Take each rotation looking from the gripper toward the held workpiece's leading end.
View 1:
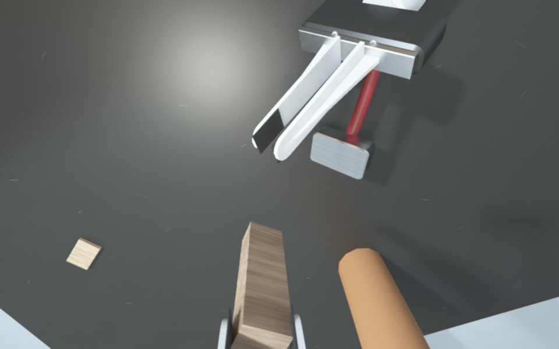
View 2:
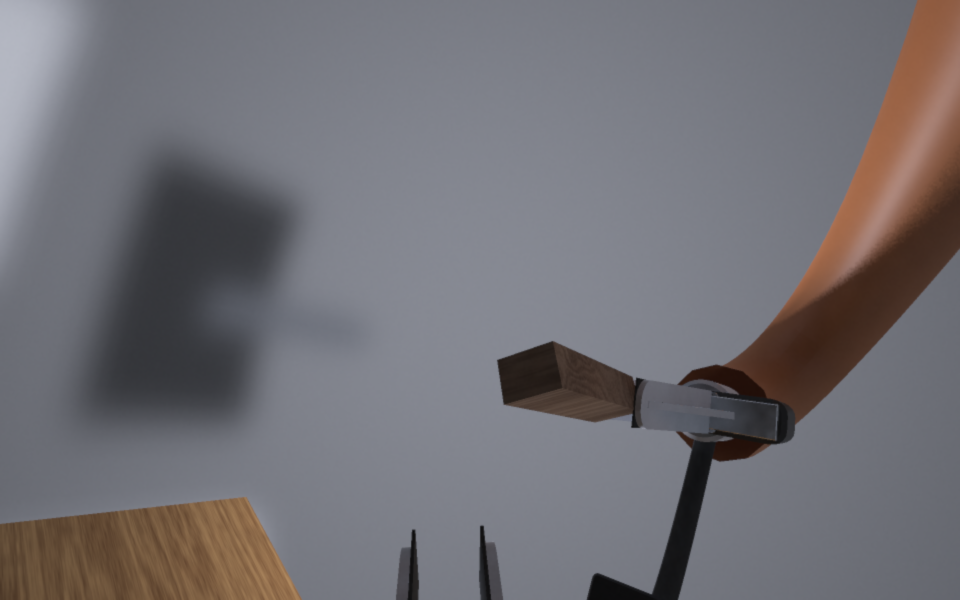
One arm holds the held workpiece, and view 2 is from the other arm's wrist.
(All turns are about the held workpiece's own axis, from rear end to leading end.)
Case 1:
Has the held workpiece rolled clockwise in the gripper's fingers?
yes

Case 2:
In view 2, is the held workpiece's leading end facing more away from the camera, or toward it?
toward
